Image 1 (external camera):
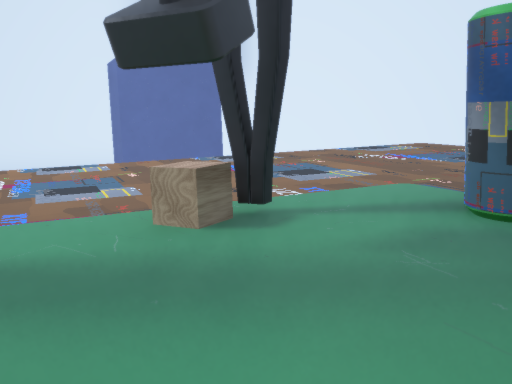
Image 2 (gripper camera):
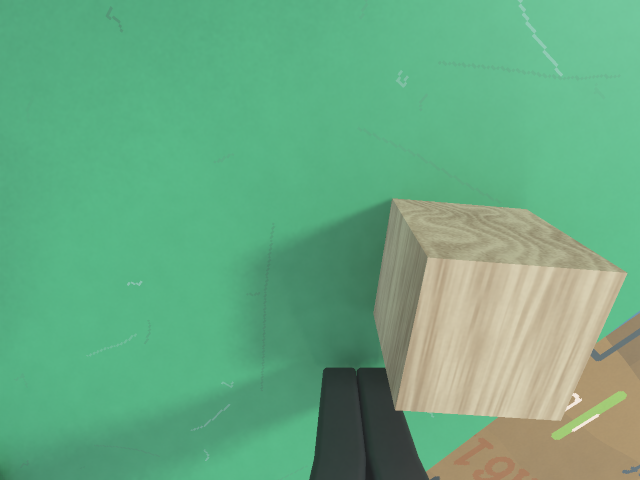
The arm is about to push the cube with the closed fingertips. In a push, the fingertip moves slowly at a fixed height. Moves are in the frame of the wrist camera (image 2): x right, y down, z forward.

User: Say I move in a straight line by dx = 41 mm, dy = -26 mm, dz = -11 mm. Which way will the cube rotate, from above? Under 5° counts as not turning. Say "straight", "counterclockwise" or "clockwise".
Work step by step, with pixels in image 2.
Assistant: The push goes from (355, 385) to (525, 298).
In image 2, it goes mostly right.
The center of mass is at (468, 298). Projected to the push's height, it's at (453, 276).
The push's line passes below the center of mass.
Pushing right, below the center of mass, turns it counterclockwise.
Answer: counterclockwise
